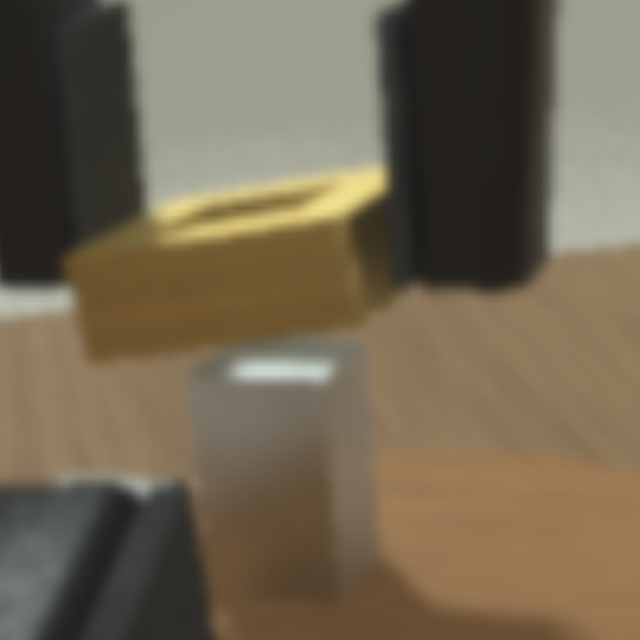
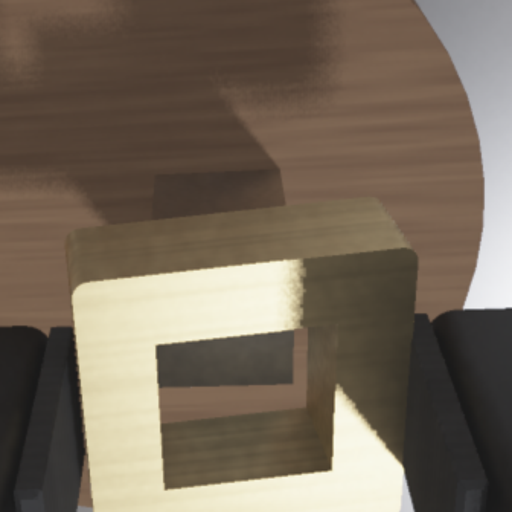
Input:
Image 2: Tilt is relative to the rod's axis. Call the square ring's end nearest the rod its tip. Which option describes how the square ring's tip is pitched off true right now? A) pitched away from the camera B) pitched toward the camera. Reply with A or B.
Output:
B

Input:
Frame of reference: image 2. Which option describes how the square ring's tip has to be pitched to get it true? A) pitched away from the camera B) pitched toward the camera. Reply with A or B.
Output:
A

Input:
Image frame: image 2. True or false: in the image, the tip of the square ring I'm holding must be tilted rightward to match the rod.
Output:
True
